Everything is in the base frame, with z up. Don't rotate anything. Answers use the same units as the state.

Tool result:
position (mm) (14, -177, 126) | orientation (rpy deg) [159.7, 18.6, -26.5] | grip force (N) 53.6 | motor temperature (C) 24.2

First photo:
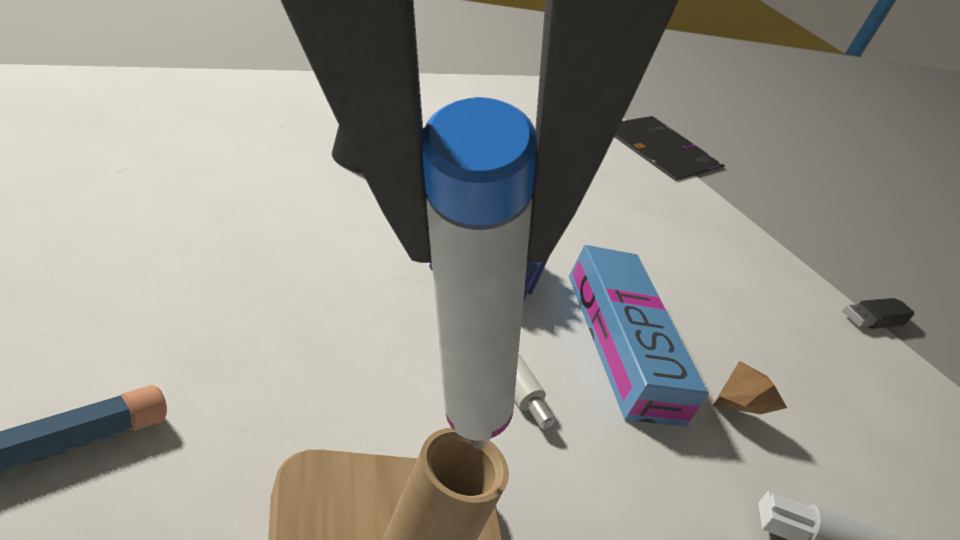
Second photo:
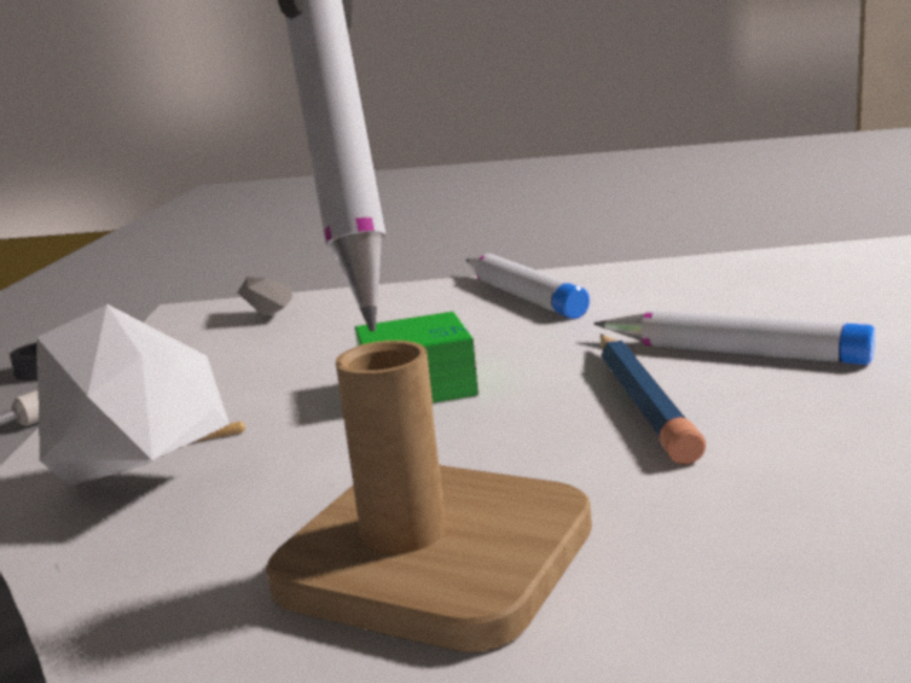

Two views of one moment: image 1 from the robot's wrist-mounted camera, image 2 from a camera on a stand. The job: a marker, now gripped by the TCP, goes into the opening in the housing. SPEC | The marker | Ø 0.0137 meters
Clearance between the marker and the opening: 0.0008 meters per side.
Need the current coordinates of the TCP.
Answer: (14, -177, 126)
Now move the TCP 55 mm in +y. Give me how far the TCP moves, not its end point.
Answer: (0, 55, 0)
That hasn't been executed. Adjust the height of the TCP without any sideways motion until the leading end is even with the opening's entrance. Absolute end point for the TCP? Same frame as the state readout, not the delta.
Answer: (14, -177, 120)
